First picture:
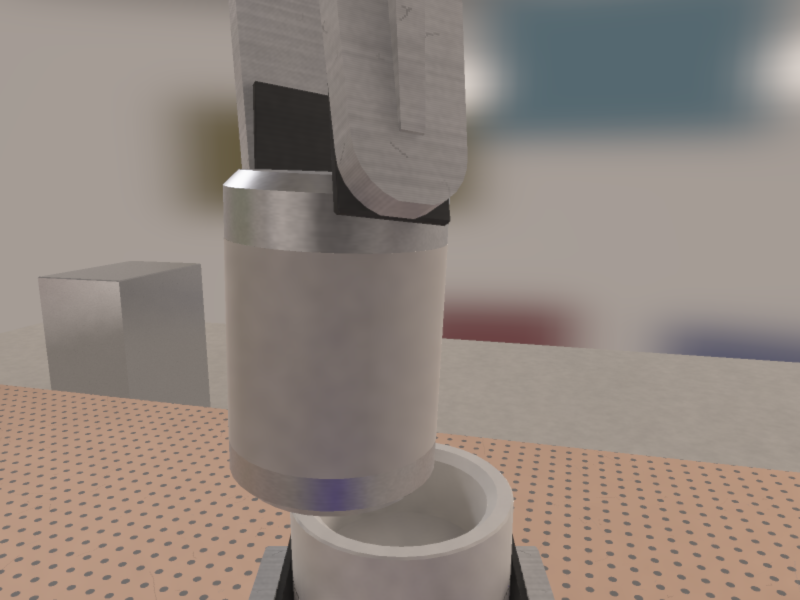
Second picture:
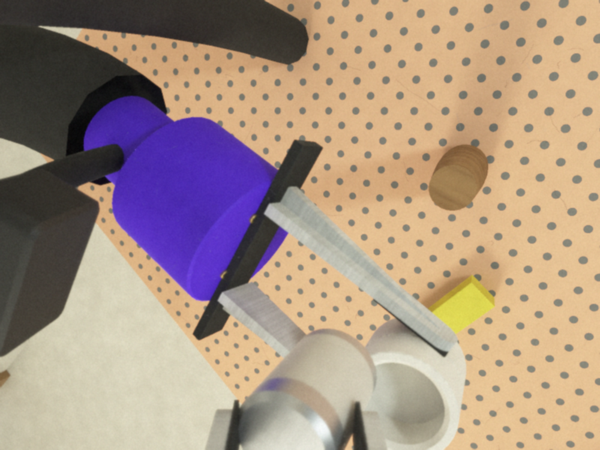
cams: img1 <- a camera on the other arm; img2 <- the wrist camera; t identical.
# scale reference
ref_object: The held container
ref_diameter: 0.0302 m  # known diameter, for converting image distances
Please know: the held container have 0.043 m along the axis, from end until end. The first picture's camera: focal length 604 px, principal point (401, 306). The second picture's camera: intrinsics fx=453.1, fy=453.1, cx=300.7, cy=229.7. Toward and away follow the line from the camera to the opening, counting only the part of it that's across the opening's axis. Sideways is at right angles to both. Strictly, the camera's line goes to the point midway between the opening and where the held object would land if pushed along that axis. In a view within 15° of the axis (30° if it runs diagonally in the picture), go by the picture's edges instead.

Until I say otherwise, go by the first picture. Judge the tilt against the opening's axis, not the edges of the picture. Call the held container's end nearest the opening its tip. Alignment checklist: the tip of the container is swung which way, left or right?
left
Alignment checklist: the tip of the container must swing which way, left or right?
right
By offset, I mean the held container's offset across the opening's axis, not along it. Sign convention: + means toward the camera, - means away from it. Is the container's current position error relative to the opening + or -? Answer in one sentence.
The error is +.
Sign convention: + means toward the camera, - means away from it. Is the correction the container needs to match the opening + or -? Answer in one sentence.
The correction is -.
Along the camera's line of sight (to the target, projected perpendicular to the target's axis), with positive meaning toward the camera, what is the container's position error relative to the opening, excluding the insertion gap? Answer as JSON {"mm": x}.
{"mm": 27.0}
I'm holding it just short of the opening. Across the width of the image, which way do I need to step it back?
To the right.
